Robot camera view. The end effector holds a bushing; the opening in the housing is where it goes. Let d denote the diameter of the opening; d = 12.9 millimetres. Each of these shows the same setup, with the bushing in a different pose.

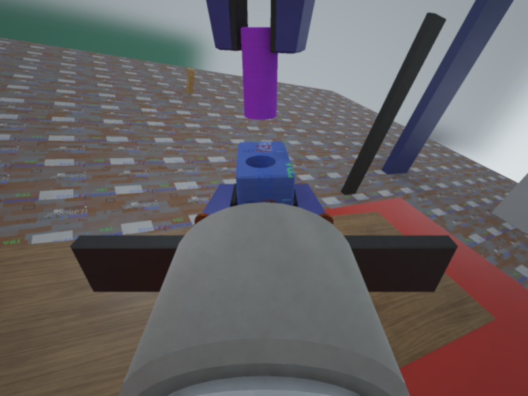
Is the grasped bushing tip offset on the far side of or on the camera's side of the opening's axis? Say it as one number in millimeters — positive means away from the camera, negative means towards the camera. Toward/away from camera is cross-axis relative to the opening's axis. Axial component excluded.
0

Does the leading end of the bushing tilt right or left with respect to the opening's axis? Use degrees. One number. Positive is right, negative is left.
0
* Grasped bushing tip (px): (260, 115)

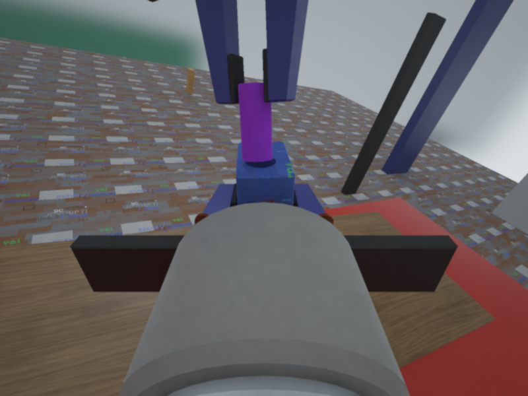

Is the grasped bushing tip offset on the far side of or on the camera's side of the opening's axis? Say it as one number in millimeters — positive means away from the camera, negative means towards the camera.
-2

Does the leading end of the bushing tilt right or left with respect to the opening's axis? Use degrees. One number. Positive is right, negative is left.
2
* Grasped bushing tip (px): (257, 158)

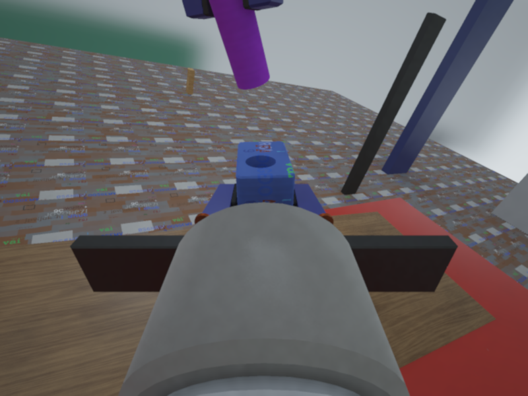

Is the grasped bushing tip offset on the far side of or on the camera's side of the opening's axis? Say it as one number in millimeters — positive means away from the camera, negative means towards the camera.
1

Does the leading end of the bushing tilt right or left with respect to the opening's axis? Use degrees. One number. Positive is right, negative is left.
15
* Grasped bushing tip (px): (253, 81)

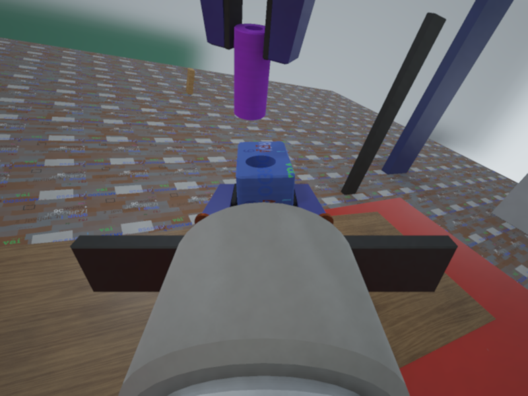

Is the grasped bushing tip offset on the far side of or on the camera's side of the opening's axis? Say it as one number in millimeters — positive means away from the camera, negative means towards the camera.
2

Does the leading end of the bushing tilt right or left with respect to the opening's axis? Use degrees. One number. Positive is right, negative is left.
-4
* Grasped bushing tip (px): (249, 112)

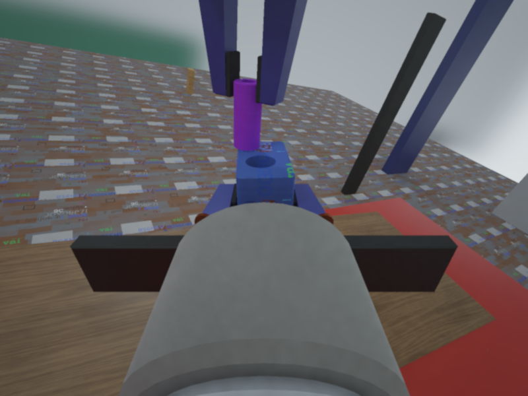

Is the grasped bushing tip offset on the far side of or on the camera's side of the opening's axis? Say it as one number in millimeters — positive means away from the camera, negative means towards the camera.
18

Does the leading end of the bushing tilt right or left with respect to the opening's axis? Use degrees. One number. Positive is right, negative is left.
-4
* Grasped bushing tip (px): (246, 145)
